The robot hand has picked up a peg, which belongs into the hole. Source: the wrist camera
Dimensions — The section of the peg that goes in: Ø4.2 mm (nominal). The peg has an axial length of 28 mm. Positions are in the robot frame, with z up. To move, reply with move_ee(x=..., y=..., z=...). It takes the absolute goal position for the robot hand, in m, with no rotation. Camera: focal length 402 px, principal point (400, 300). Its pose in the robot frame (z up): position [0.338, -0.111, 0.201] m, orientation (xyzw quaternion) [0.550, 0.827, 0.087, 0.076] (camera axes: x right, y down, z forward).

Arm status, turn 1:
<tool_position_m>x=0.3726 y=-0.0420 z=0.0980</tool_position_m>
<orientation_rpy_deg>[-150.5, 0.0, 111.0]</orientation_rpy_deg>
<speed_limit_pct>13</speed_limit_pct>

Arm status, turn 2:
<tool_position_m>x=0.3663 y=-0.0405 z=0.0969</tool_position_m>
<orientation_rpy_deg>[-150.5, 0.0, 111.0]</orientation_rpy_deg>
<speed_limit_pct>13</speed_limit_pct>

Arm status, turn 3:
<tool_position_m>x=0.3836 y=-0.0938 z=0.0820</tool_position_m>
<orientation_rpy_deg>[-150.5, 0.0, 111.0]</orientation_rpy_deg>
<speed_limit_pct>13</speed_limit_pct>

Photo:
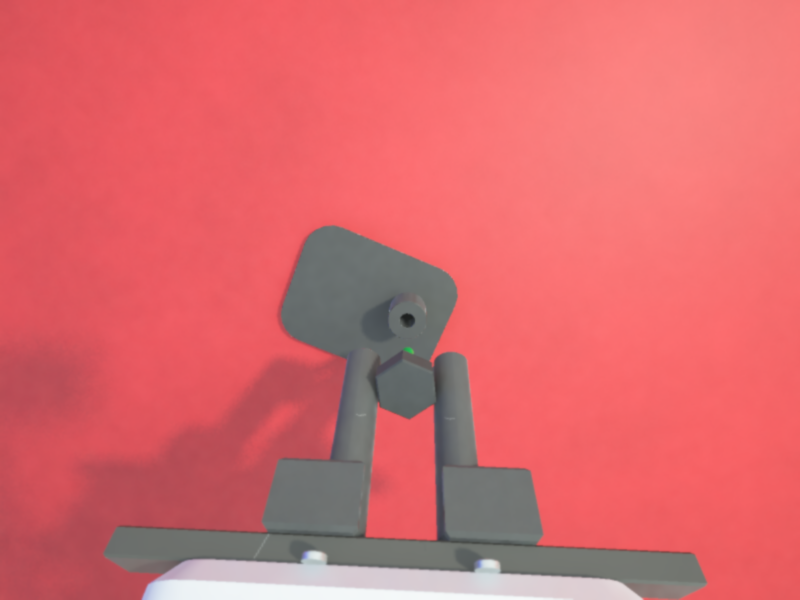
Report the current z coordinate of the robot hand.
0.0820

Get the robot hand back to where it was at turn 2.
move_ee(x=0.3663, y=-0.0405, z=0.0969)

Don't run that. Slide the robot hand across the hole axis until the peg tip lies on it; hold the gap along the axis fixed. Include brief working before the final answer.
Now at x=0.3836 y=-0.0938 z=0.0820
Move by x=-0.0057 y=-0.0028 z=0.0000
x: 0.3836 - 0.0057 = 0.3779
y: -0.0938 - 0.0028 = -0.0966
z: 0.0820 + 0.0000 = 0.0820
Answer: move_ee(x=0.3779, y=-0.0966, z=0.0820)
